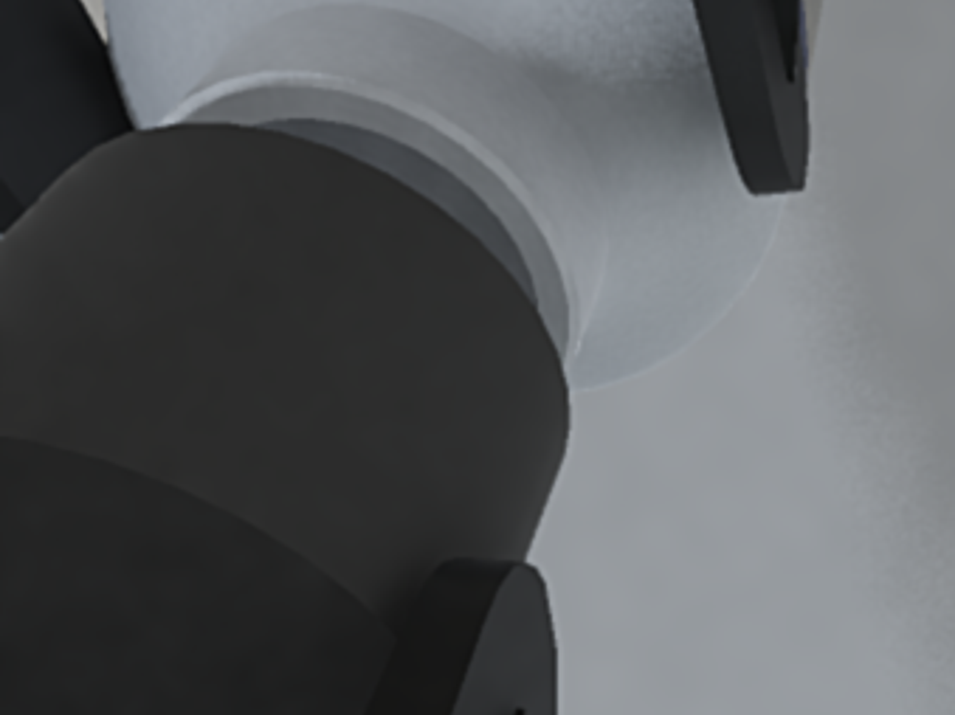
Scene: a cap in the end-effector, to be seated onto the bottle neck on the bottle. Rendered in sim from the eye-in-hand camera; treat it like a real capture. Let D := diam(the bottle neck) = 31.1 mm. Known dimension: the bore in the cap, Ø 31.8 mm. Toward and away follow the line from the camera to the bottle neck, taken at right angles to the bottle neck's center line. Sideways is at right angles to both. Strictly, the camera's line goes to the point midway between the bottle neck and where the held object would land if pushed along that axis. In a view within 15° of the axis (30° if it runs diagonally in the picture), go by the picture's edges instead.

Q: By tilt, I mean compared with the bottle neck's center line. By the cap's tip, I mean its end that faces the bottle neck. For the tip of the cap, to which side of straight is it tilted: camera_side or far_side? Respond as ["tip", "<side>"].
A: ["tip", "camera_side"]
